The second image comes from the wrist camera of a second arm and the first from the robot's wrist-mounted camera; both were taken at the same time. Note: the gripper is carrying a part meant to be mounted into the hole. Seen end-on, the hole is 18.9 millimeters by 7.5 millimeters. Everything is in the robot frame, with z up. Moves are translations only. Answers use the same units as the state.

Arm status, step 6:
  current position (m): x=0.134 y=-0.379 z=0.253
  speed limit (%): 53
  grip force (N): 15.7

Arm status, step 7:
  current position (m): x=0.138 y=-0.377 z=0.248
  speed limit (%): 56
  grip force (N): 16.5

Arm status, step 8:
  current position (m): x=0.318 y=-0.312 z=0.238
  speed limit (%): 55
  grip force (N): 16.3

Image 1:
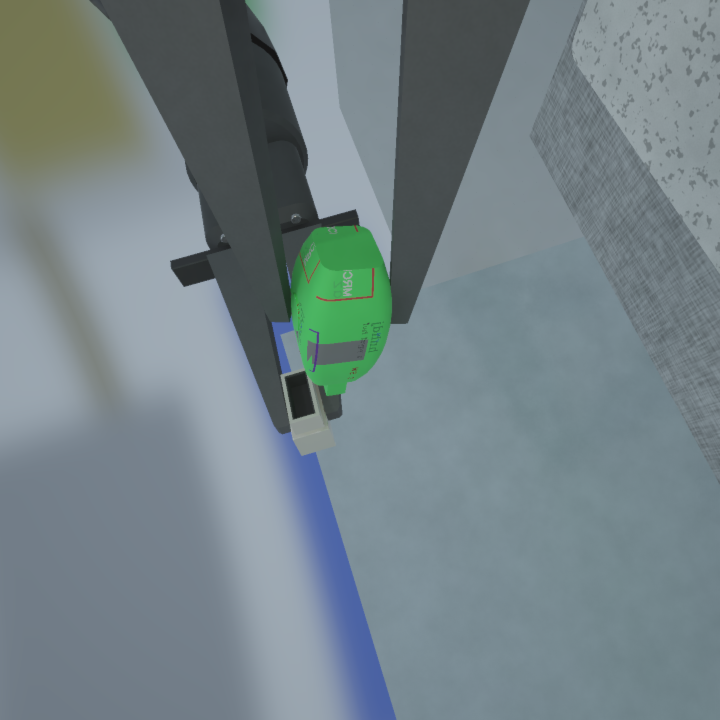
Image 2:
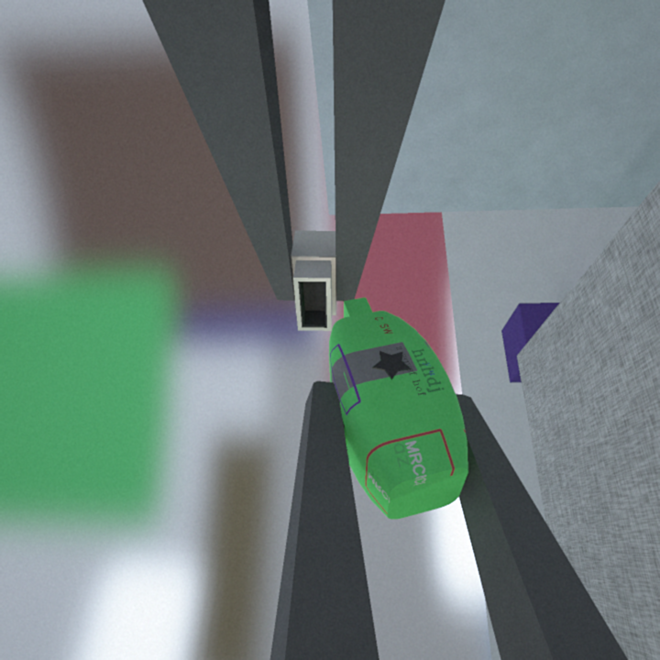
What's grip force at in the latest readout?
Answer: 16.3 N
